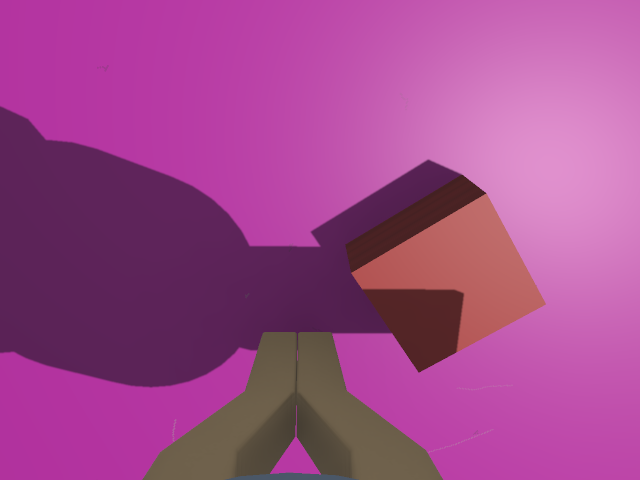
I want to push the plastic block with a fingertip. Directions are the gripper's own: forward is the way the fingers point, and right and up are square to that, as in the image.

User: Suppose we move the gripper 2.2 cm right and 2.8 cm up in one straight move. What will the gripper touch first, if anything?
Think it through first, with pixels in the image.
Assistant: Path of the gripper's tip: [297, 354] to [388, 255]
Height above the table: 1.0 cm to 1.0 cm
After 1.5 cm, a finger hits the plastic block at [378, 309].
Answer: The plastic block

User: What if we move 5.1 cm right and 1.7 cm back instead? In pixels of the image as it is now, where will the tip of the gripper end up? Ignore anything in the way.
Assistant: [519, 395]

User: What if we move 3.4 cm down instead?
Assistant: [297, 457]

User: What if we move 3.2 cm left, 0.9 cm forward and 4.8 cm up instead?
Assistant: [164, 163]

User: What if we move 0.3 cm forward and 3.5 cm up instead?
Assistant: [297, 222]
